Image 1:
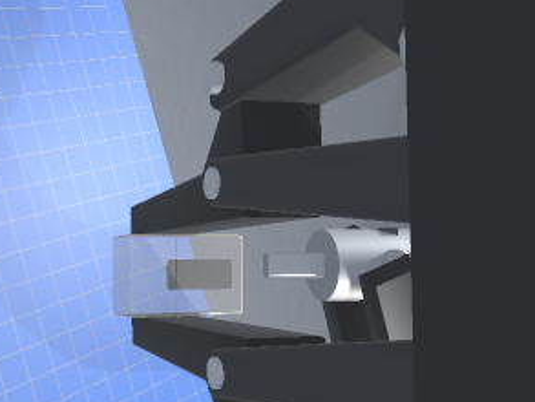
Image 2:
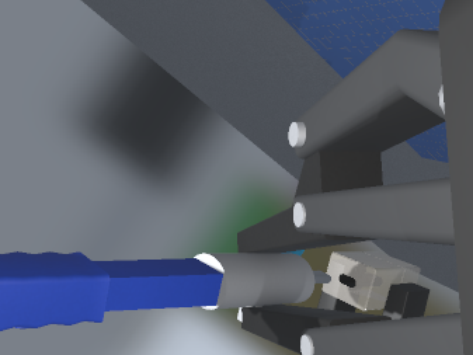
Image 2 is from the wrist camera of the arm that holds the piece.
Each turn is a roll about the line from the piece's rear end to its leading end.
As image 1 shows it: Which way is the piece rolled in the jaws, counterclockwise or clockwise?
counterclockwise
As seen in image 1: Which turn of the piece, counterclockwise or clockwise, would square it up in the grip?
clockwise
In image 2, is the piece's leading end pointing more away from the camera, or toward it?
away
